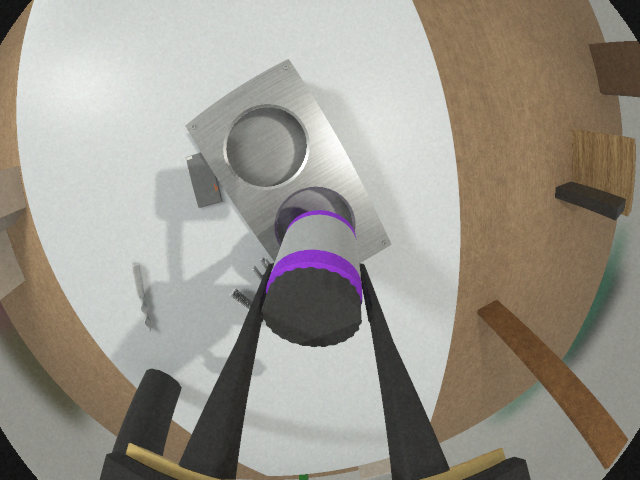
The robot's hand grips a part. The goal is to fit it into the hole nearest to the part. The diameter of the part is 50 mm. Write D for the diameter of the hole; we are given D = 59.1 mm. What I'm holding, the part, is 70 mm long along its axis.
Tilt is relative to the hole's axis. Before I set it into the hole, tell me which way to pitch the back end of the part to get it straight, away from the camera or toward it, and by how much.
Toward the camera by 9°
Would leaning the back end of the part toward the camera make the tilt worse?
No
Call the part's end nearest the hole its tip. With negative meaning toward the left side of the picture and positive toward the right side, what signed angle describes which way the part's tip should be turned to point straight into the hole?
-13°
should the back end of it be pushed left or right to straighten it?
right
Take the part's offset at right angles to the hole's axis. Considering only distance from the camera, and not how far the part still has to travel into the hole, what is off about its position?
It is too far from the camera
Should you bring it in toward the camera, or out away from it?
In toward the camera
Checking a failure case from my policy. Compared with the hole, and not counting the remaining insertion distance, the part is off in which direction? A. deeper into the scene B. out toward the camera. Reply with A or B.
A
